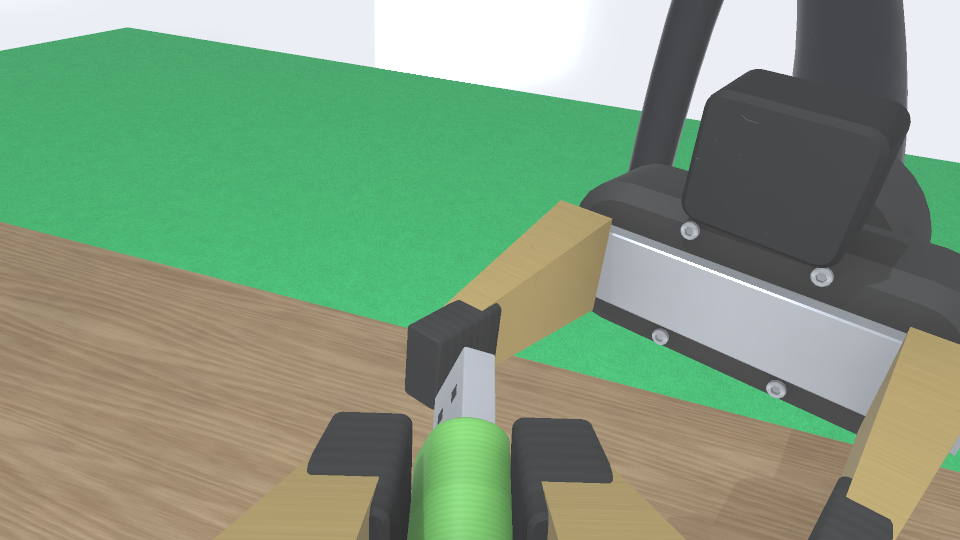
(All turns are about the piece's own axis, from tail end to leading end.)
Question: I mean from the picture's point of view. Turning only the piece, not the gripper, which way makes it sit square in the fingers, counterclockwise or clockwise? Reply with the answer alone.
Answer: Counterclockwise
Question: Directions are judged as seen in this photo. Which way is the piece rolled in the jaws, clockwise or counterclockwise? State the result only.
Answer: Clockwise
